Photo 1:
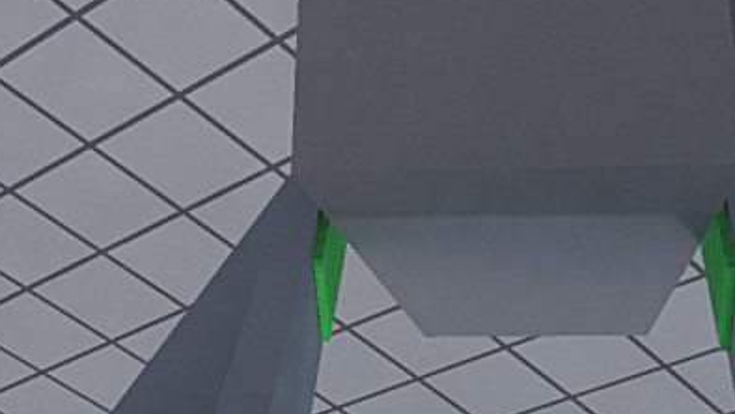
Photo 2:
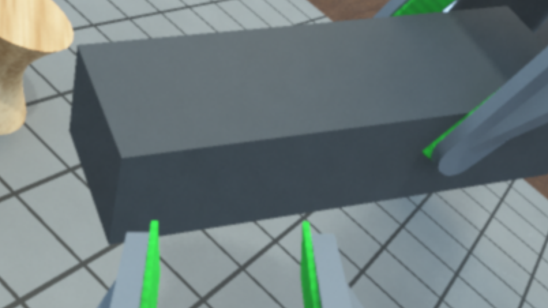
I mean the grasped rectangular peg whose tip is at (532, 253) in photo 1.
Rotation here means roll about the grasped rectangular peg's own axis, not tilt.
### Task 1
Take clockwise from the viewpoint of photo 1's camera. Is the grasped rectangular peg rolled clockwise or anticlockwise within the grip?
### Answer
anticlockwise
